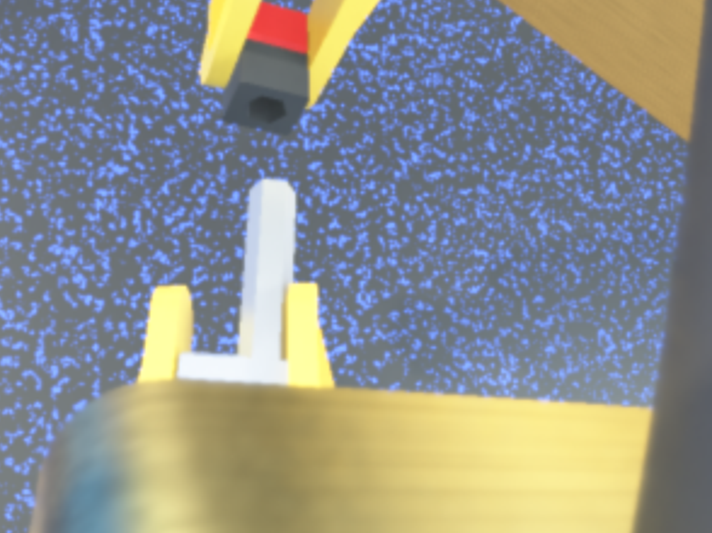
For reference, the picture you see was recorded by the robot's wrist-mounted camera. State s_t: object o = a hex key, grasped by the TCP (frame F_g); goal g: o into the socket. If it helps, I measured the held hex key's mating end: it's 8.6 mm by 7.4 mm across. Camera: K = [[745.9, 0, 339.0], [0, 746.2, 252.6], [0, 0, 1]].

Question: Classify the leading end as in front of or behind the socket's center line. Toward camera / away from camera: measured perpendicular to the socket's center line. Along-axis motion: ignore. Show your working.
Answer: Leading end at (272, 189), socket at (265, 110)
Gap along the axis ≈ 20.5 mm
Pushed straight in, it lands at (272, 102)
Its miss has a component of 7.7 px toward the viewer
Scale that way ≈ 3.14 px/mm
Offset = 7.7 / 3.14 = 2.5 mm
=> In front
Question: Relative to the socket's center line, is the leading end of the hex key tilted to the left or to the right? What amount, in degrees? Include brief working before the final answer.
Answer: Leading end at (272, 189)
30 mm back along its center line: (265, 336)
If it were straight, that would be at (273, 341)
The difference has a component of 8.1 px to the left
At about 5.99 px/mm, that's 8.1 / 5.99 = 1.4 mm
Its back end leans asin(1.4 / 30) = 3° that way, so its leading end points to the right
=> Right, 3 degrees
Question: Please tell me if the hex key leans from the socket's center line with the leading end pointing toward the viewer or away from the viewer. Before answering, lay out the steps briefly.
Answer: If it were straight, the hex key would be seen about 58° from end-on
It's seen about 54° from end-on
Its back end leans 58 - 54 = 4° toward the viewer, so its leading end points away from the viewer
=> Away
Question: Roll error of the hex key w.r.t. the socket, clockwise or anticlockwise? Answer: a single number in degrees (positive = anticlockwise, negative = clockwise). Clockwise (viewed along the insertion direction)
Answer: 13
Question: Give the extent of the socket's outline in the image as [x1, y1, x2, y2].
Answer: [244, 96, 286, 123]
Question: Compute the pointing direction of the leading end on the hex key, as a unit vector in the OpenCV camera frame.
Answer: [0.00, -0.86, 0.51]
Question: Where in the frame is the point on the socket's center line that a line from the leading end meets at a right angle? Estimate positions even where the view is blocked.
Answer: (265, 196)
